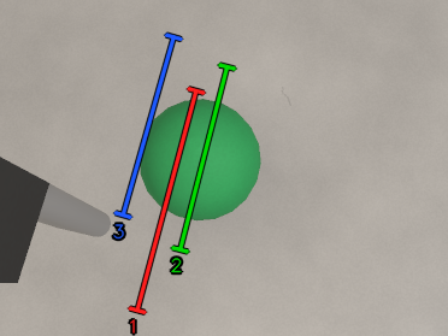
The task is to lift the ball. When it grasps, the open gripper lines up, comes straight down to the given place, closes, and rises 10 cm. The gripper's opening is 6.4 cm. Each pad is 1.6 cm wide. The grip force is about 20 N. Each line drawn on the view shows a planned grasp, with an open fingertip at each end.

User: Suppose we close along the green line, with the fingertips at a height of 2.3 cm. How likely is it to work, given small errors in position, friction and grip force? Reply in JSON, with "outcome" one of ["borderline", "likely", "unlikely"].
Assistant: {"outcome": "likely"}
